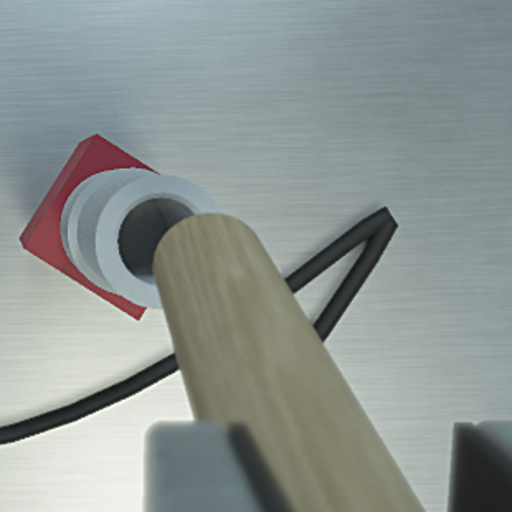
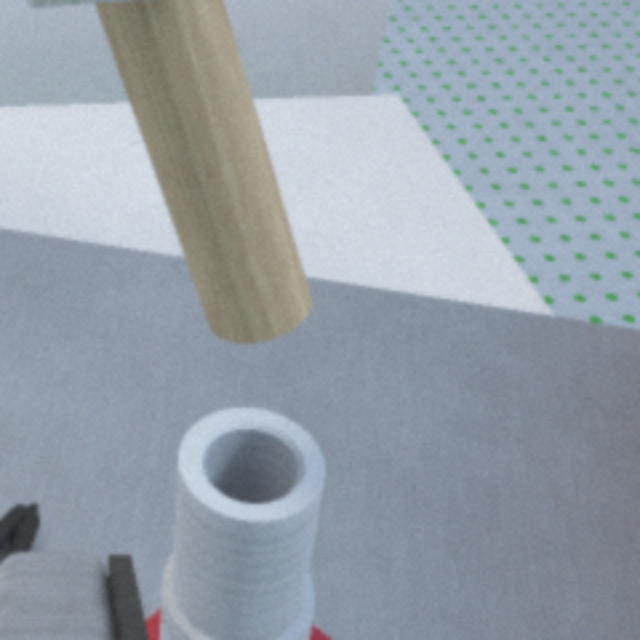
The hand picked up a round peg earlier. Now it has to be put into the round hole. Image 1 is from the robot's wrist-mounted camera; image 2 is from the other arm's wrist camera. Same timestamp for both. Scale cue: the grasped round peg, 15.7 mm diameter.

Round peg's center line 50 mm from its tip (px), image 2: [161, 10]
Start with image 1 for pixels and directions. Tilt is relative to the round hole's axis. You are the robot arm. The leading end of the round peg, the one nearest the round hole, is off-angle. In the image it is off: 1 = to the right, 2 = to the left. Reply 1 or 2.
1
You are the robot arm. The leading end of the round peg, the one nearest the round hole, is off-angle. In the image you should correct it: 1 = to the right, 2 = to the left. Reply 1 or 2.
2
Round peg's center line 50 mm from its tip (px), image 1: [310, 498]
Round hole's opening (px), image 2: [251, 461]
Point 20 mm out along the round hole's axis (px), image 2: [259, 379]
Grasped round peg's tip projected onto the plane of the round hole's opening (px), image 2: [244, 460]
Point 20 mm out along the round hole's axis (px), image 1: [186, 249]
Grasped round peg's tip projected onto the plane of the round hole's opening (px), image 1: [162, 248]
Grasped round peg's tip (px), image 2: [259, 309]
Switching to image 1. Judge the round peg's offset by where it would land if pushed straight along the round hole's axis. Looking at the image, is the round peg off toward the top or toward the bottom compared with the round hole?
It's off toward the bottom of the image.
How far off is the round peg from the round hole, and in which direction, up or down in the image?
1.1 mm down
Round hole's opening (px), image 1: [162, 241]
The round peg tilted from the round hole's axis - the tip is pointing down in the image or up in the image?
Up
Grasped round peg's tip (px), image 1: [208, 265]
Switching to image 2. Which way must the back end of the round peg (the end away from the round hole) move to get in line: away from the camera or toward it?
Toward it
